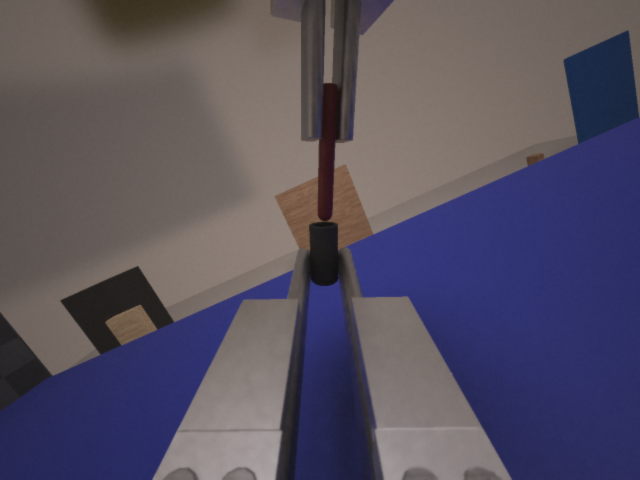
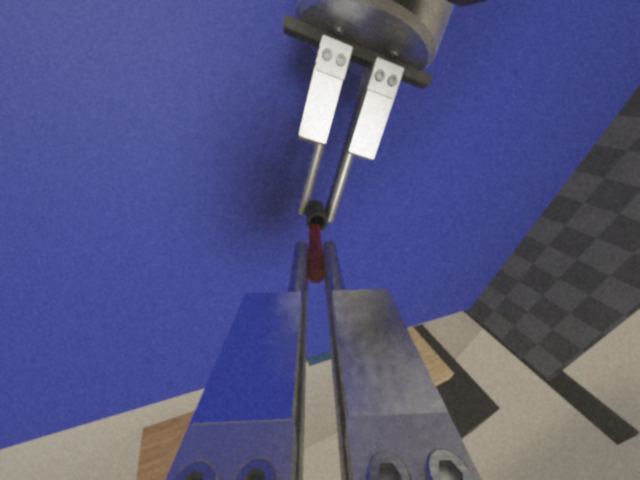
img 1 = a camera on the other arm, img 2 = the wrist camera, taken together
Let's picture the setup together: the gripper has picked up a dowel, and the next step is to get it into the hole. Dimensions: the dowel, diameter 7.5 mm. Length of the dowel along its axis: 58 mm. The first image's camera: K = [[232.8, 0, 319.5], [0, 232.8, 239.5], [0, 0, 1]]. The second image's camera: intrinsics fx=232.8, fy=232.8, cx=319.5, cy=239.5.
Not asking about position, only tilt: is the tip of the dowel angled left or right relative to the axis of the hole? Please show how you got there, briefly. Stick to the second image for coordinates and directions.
Tip at (314, 227)
50 mm back along its center line: (316, 266)
If it were straight, that would be at (320, 269)
The difference has a component of 4.1 px left
At about 2.16 px/mm, that's 4.1 / 2.16 = 1.9 mm
Its rear end leans asin(1.9 / 50) = 2° that way, so its tip points right
Answer: right
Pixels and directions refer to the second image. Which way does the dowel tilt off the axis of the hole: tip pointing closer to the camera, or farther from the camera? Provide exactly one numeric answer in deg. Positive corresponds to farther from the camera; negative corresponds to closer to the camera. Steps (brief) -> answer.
Tip at (314, 227)
50 mm back along its center line: (316, 266)
If it were straight, that would be at (320, 269)
The difference has a component of 3.6 px closer to the camera
At about 1.82 px/mm, that's 3.6 / 1.82 = 2.0 mm
Its rear end leans asin(2.0 / 50) = 2° that way, so its tip points farther from the camera
Answer: 2
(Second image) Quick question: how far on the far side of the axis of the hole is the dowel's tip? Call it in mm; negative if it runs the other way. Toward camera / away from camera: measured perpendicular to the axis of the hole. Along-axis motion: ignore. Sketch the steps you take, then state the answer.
The second image: tip at (314, 227), hole at (317, 222)
The first image: tip at (324, 220), hole at (323, 224)
Let g be the gap along the axis, d the offset away from the second image's camera, and s the offset to the right in the second image
s ≈ -2.1 mm
In the second image it looks 3.2 mm out along the axis: 0.37 g + 0.93 d + 0.02 s = 3.2
In the first image it looks 1.7 mm out along the axis: 0.98 g + 0.19 d - 0.09 s = 1.7
Solving: g = 0.9 mm, d = 3.1 mm
Answer: 3.1
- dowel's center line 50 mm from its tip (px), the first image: (328, 106)
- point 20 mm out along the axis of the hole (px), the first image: (322, 181)
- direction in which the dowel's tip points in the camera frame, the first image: [-0.02, 0.96, 0.29]
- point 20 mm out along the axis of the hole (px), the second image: (319, 235)
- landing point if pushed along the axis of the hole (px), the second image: (314, 227)
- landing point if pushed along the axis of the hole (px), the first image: (324, 222)
